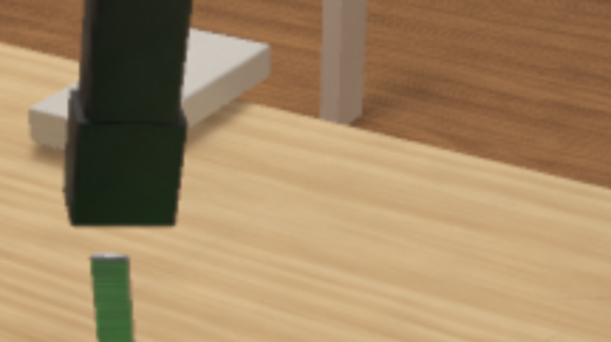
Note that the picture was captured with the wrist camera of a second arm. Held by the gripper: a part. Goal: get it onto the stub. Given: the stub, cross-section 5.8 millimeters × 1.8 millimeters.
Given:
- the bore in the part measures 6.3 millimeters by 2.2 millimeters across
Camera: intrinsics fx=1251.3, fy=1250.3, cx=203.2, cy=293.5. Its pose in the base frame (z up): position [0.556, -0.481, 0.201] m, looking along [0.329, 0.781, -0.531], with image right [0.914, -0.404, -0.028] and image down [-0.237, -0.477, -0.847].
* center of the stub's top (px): (109, 255)
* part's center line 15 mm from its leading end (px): (127, 113)
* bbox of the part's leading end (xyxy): [62, 189, 176, 228]
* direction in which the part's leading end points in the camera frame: [-0.12, 0.84, 0.54]
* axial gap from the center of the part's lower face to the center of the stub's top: 7.6 mm
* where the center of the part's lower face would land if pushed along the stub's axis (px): (121, 254)
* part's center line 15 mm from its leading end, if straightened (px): (111, 112)
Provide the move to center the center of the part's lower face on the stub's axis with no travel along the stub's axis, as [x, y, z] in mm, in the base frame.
[-1.7, 0.7, 0.0]
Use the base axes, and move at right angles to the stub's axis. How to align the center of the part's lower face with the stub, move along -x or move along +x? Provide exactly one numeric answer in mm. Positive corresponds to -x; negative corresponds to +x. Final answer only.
1.7
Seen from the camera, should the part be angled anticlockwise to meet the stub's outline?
No
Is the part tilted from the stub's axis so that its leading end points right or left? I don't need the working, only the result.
left
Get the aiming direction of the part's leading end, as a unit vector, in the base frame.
[-0.13, 0.07, -0.99]
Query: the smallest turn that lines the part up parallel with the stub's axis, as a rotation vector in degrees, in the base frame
[-4, -7, 0]
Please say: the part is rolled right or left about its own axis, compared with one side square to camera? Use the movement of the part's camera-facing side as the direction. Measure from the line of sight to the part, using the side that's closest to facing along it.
right
